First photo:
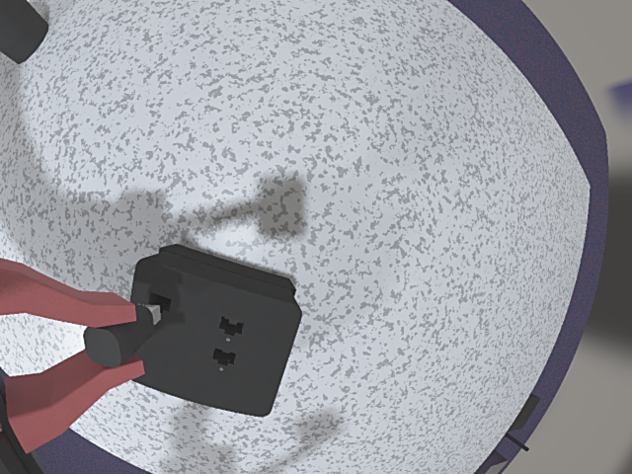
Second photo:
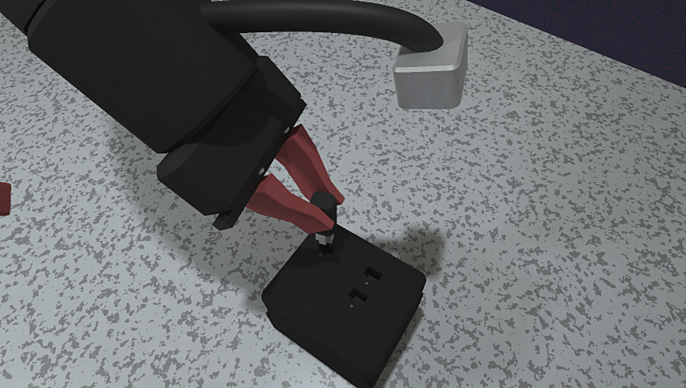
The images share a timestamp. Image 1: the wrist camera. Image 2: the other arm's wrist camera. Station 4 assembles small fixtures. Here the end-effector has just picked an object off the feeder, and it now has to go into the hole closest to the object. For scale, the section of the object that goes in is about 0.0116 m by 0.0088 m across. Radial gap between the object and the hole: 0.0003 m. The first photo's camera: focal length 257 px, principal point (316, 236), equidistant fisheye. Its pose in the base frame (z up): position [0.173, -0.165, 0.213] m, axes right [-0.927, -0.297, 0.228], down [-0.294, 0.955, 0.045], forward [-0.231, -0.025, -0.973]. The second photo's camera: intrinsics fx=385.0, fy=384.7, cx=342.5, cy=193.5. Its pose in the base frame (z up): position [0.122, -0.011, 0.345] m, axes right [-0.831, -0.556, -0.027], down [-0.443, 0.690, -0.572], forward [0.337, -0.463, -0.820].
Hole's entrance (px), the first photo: (159, 302)
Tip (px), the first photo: (149, 311)
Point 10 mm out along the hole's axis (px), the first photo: (153, 307)
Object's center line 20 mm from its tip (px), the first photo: (132, 324)
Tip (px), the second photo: (325, 238)
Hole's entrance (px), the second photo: (327, 246)
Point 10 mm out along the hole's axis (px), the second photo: (326, 240)
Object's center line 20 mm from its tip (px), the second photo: (324, 222)
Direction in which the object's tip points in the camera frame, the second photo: [0.00, 0.61, 0.79]
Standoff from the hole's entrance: 14 mm
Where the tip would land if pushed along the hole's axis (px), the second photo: (326, 246)
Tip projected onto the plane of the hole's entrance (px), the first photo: (159, 303)
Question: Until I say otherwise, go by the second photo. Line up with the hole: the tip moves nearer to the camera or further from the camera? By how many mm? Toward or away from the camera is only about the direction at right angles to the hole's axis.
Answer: 0 mm
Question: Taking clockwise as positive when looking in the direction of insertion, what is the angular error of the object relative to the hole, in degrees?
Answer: -15°
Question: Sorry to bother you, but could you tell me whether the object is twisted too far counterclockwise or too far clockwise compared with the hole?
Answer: Counterclockwise
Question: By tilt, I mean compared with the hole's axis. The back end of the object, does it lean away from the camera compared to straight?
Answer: Yes
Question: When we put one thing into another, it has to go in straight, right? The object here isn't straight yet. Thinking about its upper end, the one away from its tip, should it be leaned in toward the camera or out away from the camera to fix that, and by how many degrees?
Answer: In toward the camera, 2 degrees.
